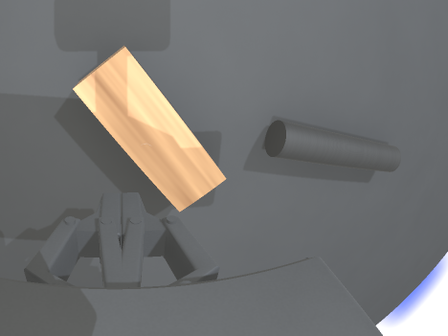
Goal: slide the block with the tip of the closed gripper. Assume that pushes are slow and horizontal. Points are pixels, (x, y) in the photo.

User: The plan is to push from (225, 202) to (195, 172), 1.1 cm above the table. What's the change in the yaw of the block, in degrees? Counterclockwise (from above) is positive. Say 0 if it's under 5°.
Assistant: 0
